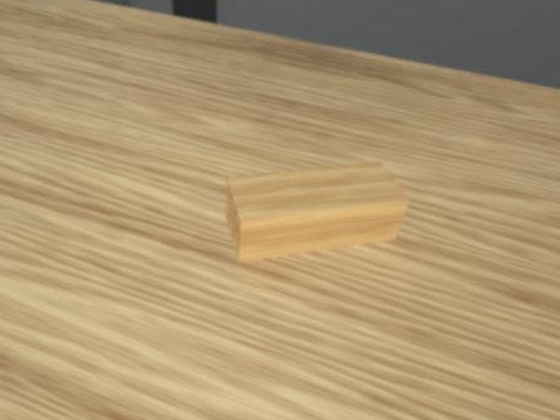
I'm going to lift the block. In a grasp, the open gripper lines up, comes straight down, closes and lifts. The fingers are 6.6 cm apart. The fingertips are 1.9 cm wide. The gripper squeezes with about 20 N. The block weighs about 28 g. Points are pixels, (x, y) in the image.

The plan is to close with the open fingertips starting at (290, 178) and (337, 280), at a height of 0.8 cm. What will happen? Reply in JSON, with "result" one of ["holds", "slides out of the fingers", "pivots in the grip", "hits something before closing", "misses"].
{"result": "holds"}
